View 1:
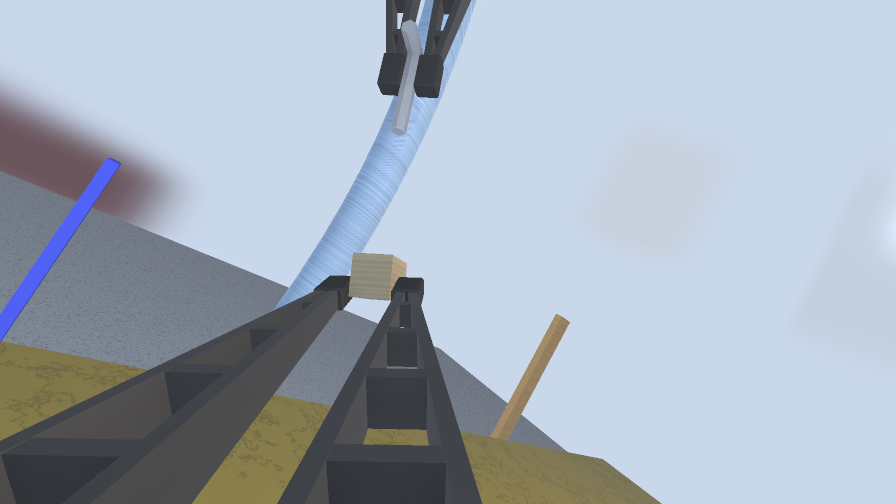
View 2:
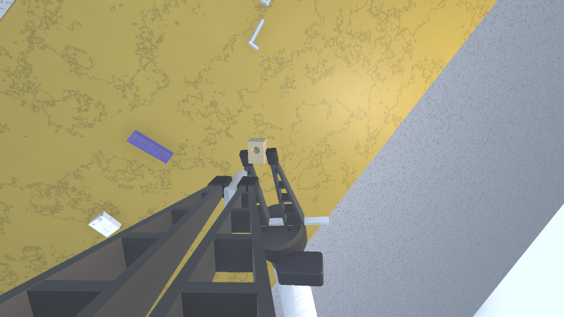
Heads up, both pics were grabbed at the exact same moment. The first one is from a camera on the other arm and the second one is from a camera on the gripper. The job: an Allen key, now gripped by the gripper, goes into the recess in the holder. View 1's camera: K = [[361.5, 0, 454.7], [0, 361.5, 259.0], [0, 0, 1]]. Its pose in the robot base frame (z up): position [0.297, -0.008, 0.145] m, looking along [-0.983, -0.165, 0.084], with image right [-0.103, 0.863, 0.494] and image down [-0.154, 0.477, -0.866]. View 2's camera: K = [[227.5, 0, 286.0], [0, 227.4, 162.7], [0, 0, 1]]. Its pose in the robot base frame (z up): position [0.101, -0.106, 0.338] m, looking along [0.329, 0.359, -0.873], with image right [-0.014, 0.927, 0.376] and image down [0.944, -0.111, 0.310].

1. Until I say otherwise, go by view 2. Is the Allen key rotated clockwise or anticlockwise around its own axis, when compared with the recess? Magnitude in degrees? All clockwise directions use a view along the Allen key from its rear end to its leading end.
Hard to tell from this view: somewhere between 5° clockwise and 28° anticlockwise. I'd look again from closer, or from another side.

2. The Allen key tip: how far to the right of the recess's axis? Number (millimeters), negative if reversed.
1.0

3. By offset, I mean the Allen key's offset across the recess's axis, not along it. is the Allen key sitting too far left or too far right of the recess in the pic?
too far right

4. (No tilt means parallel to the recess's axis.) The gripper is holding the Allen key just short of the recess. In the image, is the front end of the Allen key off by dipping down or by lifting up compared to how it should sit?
down

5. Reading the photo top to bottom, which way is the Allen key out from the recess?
Toward the bottom
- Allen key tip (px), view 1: (398, 131)
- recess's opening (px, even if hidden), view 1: (383, 259)
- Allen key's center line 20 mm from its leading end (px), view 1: (407, 90)
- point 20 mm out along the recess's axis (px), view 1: (388, 210)
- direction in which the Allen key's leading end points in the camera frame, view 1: [-0.16, 0.96, -0.24]
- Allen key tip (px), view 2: (242, 173)
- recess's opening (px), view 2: (255, 150)
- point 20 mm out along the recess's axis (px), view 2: (251, 157)
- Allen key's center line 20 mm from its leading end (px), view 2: (237, 182)
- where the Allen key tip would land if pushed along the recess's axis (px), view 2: (257, 152)
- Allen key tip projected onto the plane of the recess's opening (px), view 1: (385, 258)

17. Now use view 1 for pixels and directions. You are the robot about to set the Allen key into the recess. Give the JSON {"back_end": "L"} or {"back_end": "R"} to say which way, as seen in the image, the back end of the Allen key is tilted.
{"back_end": "R"}

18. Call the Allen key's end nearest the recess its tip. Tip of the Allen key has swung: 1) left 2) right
1
